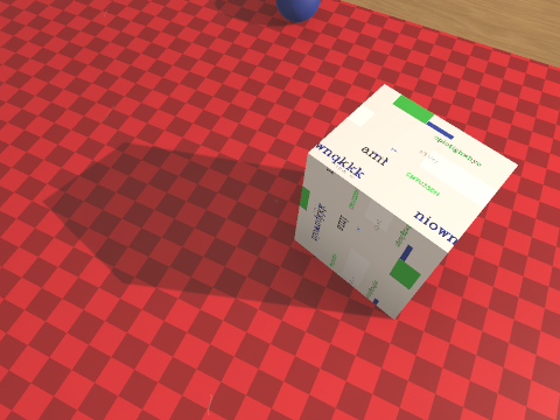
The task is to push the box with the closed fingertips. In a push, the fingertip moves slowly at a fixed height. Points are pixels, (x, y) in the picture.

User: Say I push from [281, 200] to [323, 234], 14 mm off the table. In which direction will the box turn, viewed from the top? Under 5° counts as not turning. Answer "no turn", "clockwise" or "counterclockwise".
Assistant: counterclockwise
